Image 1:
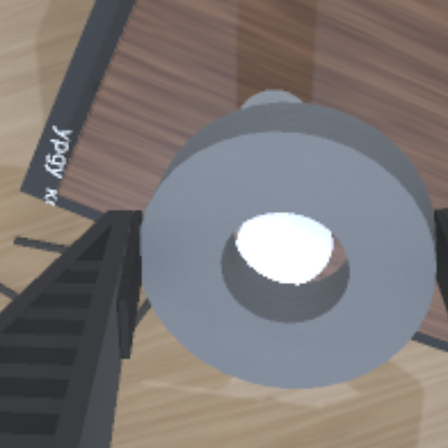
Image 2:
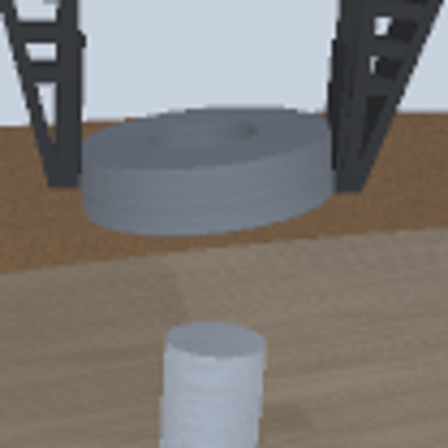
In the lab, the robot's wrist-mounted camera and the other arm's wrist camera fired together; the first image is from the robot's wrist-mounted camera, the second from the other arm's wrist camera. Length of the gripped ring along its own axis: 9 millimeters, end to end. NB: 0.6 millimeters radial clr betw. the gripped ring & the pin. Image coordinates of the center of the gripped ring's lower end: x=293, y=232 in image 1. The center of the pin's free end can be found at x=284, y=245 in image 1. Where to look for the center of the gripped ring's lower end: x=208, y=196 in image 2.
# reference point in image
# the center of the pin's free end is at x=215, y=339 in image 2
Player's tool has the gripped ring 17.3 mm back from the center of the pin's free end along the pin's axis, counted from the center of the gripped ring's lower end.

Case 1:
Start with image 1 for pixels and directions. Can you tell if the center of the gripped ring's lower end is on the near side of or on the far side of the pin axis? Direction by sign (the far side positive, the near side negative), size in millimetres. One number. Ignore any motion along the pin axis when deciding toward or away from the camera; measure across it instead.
-11

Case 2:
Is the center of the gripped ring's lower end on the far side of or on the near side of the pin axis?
Near side

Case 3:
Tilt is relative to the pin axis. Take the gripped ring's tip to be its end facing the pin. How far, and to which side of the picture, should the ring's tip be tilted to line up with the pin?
9° to the left

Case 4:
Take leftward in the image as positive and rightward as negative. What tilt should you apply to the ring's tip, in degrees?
9°
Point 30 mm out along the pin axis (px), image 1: x=295, y=366
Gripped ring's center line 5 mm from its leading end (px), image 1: x=288, y=252
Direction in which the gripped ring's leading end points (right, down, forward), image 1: [0.16, -0.35, 0.92]
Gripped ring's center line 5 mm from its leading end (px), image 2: x=205, y=162
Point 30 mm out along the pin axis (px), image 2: x=231, y=121
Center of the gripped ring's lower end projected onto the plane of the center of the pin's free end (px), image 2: x=201, y=311
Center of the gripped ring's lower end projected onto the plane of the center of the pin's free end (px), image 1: x=286, y=174
